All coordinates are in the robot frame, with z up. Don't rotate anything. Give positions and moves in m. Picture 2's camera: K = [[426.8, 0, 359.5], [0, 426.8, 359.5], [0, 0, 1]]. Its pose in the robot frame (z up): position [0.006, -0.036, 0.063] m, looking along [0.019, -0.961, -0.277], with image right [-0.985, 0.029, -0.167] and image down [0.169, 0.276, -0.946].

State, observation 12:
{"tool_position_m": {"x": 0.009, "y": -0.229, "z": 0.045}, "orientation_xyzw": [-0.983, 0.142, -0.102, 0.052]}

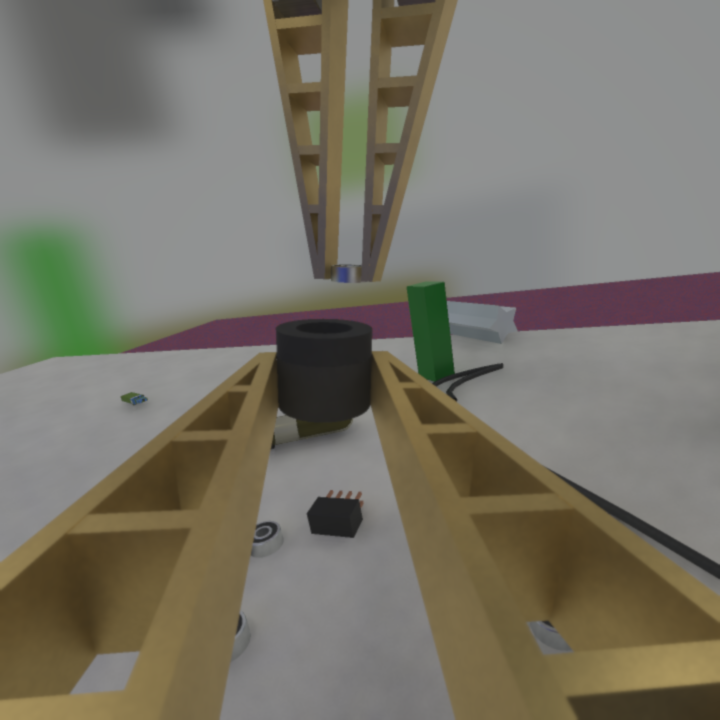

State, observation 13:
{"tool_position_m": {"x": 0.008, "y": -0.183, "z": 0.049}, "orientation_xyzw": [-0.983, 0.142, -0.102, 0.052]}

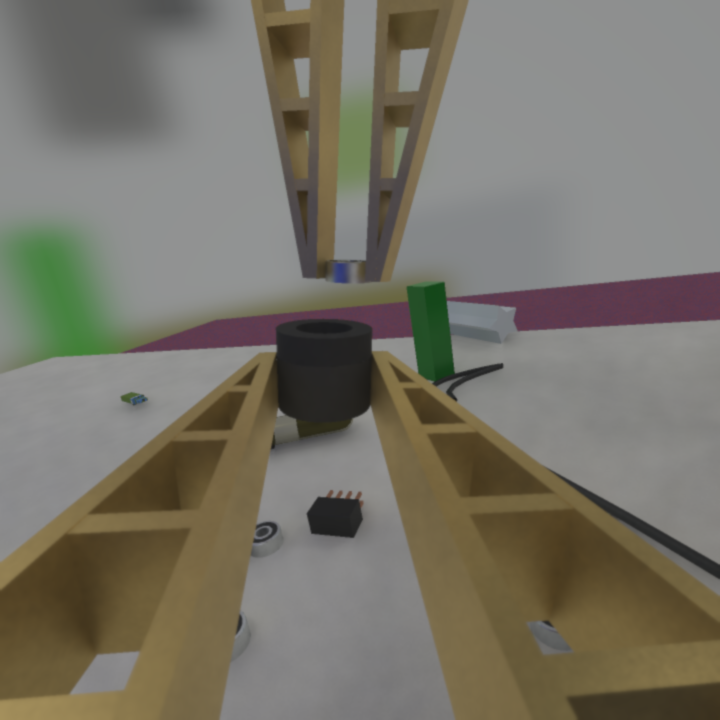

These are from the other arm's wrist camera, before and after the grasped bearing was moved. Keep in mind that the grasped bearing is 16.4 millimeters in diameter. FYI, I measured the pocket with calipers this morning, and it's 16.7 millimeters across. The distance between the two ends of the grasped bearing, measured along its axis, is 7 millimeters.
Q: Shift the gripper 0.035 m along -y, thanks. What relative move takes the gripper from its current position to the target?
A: {"x": 0.000, "y": -0.035, "z": 0.000}
